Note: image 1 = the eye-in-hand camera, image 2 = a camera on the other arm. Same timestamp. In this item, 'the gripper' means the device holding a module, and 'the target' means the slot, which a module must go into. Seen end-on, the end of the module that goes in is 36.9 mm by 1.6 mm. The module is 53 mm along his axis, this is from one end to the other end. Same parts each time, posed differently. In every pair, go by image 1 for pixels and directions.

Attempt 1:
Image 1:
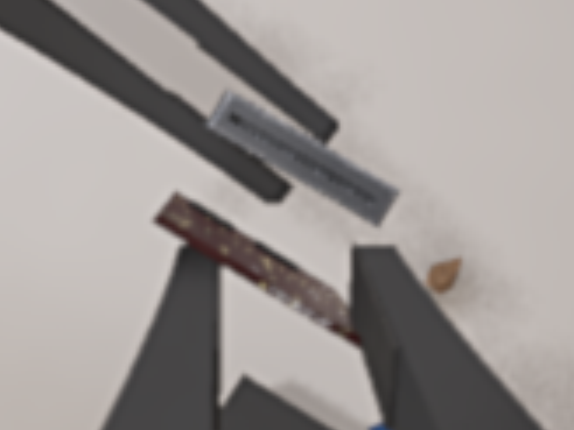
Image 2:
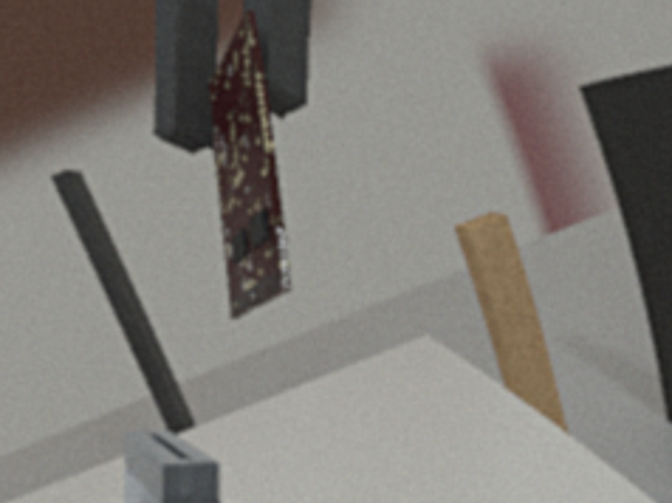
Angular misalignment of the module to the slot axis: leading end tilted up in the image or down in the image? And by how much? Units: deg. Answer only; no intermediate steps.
0°
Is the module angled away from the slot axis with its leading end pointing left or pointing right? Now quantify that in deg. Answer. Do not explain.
7° left
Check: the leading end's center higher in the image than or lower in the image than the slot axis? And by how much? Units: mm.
16 mm lower
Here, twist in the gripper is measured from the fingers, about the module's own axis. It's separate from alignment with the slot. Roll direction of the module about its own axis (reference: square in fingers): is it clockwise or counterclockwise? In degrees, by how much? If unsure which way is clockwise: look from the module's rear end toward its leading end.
32° clockwise

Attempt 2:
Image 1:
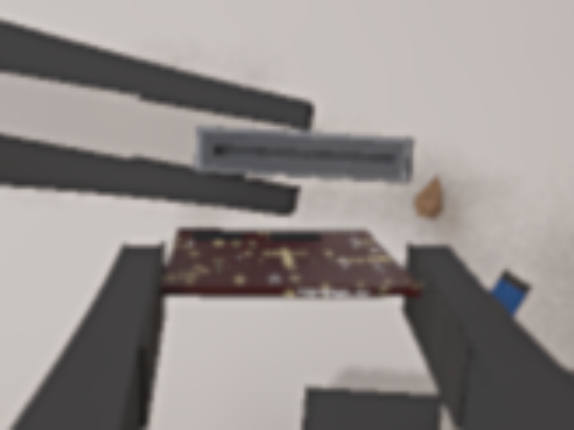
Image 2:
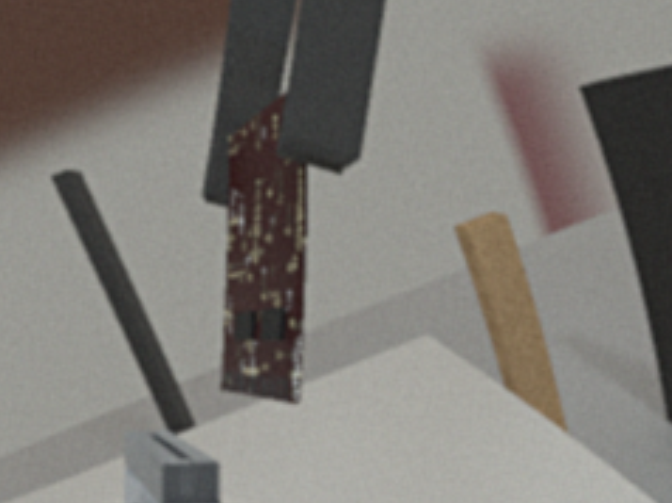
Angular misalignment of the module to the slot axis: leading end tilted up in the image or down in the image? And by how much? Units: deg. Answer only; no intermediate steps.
3° up
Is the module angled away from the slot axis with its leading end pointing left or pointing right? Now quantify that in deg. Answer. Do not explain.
0°
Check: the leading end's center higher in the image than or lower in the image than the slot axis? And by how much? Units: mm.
15 mm lower
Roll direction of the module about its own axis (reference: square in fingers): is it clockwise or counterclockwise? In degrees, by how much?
0°

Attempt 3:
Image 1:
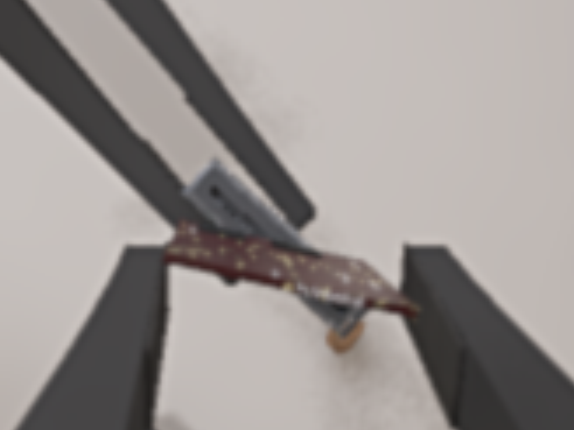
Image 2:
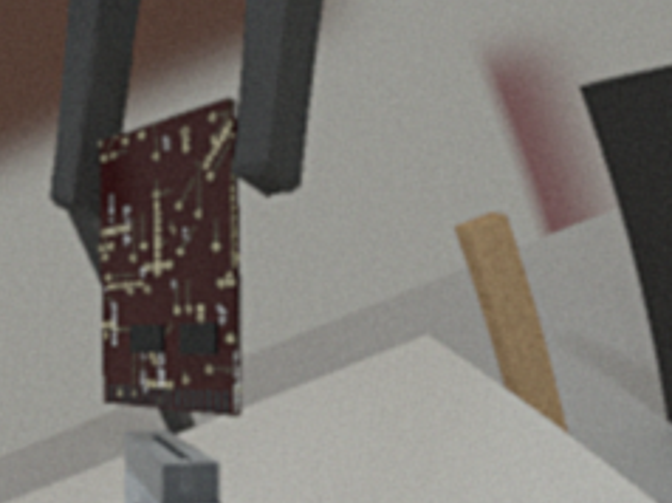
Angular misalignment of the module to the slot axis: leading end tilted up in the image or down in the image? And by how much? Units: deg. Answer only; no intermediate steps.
0°
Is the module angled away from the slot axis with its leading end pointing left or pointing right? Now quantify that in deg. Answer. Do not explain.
0°
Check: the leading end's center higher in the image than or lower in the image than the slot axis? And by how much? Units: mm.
2 mm higher
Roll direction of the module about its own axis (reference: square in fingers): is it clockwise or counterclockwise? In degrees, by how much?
12° clockwise

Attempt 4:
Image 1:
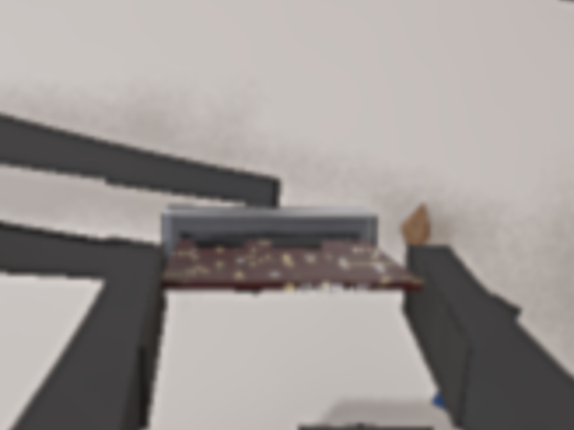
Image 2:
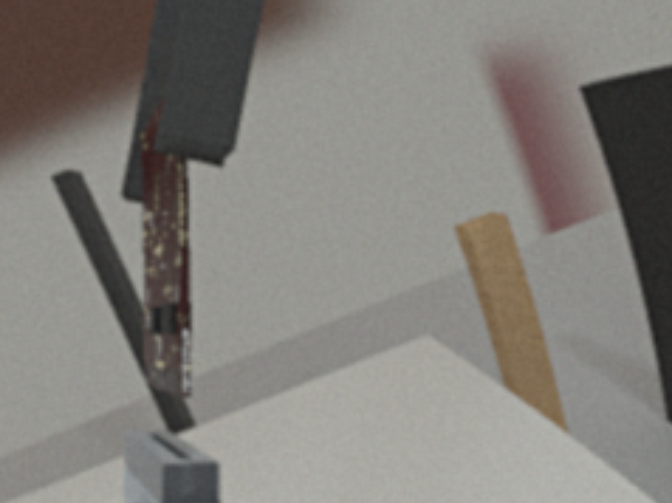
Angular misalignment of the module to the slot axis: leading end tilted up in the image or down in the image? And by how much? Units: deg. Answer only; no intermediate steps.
0°
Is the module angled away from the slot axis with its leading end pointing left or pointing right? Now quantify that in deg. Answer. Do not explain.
0°
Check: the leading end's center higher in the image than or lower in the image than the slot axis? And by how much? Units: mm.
0 mm
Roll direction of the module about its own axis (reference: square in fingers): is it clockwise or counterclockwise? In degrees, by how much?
0°

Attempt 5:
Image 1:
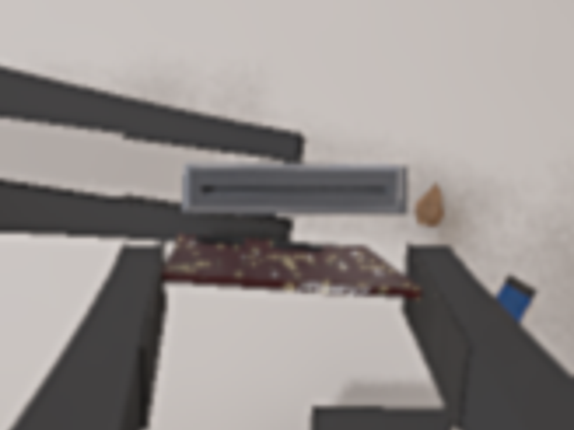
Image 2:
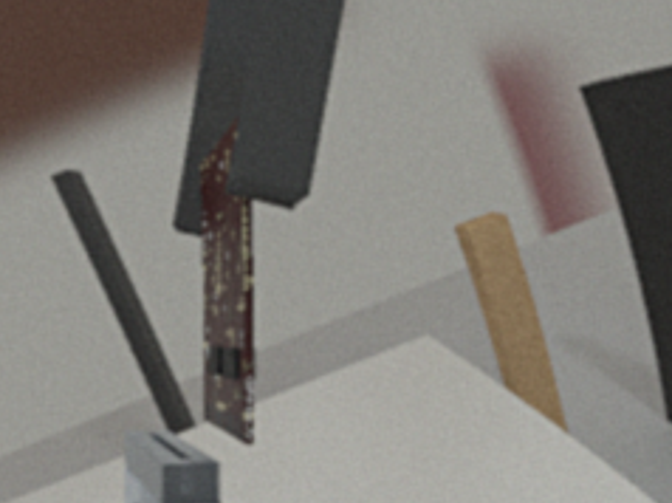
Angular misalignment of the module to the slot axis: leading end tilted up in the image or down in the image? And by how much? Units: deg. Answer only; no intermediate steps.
0°
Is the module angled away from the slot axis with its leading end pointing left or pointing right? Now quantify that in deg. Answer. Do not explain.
0°
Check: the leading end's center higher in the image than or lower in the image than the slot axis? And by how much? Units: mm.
10 mm lower
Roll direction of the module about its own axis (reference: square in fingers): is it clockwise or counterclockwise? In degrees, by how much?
4° clockwise

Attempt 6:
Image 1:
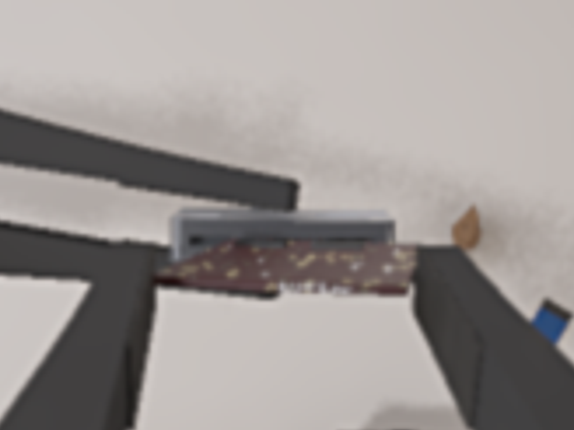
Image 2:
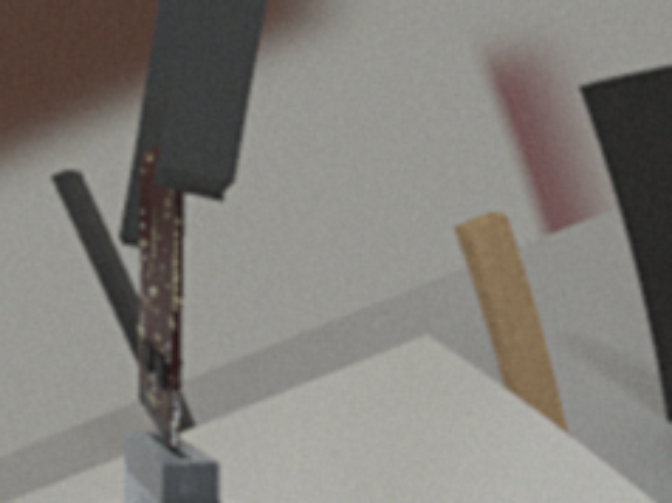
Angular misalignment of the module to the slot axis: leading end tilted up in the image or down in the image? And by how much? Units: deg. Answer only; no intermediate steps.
0°
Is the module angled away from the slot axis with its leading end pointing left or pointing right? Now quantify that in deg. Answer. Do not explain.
10° right
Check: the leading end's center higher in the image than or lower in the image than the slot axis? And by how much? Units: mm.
0 mm
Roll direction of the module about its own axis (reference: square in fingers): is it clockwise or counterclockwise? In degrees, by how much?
0°
